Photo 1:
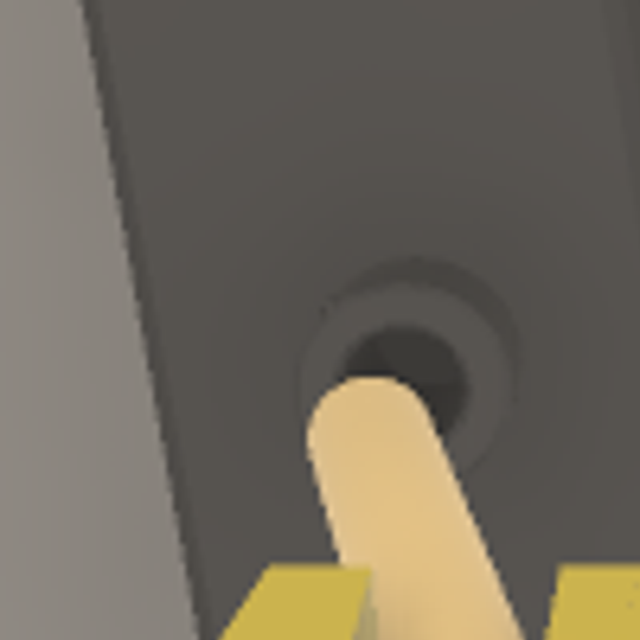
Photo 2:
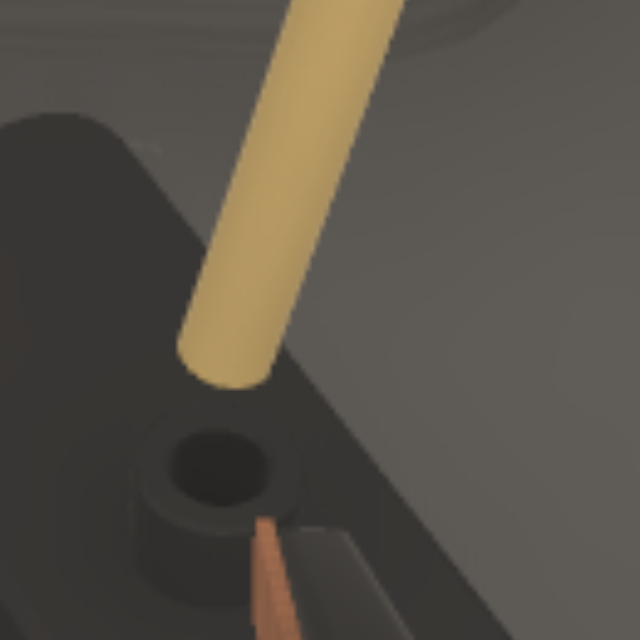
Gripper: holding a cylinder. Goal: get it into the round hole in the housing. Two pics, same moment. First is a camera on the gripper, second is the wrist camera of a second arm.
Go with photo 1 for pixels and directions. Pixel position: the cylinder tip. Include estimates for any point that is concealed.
(369, 434)
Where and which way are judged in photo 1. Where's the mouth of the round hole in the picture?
(401, 391)
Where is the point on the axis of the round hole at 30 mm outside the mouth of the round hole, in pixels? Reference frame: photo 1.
(333, 526)
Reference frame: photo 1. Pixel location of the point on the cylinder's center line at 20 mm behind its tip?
(403, 531)
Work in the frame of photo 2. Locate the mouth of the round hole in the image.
(219, 464)
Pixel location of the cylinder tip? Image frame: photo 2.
(222, 359)
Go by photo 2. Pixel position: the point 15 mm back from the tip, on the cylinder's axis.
(282, 187)
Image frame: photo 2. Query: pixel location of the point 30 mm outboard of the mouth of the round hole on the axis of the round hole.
(253, 134)
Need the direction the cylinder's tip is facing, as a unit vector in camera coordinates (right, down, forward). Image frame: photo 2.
[-0.19, 0.72, 0.66]
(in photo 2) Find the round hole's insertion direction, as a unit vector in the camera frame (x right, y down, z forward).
[-0.01, 0.70, 0.71]
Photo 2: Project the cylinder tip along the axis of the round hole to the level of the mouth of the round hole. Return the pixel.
(211, 466)
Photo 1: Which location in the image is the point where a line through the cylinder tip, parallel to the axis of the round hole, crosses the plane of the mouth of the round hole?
(391, 392)
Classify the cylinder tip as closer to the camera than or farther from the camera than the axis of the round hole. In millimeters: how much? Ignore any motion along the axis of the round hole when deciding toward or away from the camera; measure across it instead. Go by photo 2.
0.3 mm closer
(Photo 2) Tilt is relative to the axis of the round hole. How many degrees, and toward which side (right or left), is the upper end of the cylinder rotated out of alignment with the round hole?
10° to the right
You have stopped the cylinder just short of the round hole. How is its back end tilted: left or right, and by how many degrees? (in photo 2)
Right, 10°
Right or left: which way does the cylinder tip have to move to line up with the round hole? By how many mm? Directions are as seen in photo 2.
0.5 mm right
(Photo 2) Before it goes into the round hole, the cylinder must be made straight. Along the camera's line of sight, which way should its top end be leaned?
Toward the camera
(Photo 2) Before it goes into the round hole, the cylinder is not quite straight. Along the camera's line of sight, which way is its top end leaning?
Away from the camera
